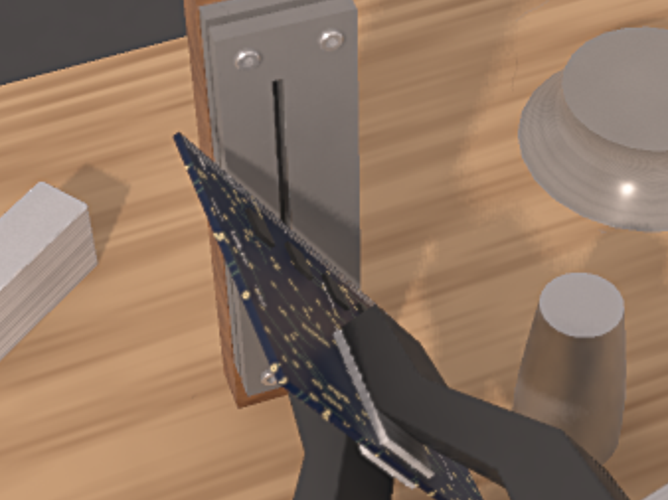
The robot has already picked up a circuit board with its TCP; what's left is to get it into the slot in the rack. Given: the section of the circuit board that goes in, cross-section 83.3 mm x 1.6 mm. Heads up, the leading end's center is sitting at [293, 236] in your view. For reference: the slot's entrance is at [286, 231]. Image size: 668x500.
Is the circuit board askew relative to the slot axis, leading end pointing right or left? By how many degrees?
left, 1°
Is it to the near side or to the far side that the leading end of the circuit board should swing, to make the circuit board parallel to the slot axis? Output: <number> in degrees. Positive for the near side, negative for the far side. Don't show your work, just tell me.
0
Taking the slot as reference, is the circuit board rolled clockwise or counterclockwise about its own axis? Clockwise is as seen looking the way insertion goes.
counterclockwise
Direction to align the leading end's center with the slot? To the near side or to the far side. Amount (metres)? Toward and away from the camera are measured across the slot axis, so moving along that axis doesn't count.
far side, 0.0033 m
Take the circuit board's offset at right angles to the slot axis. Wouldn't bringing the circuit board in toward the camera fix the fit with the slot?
No
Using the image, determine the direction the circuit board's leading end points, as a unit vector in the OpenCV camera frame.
[-0.38, -0.71, 0.59]
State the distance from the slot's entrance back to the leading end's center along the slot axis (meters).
0.0047 m
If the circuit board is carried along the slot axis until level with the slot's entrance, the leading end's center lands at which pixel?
[286, 219]
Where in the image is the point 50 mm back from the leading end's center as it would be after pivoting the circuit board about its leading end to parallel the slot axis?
[378, 426]
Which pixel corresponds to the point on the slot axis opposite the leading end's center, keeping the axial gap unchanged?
[293, 247]
